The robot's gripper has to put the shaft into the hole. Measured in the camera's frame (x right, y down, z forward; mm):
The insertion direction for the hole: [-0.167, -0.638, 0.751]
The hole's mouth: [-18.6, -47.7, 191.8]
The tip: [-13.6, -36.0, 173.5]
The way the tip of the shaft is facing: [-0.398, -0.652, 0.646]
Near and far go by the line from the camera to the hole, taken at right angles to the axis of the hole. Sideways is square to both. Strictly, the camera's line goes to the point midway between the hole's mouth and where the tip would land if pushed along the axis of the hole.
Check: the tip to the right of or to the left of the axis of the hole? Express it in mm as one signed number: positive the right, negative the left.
1.7
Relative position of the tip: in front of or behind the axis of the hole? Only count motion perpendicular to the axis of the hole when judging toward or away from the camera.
in front
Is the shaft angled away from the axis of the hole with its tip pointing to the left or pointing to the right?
left
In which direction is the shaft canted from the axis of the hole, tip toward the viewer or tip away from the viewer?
toward
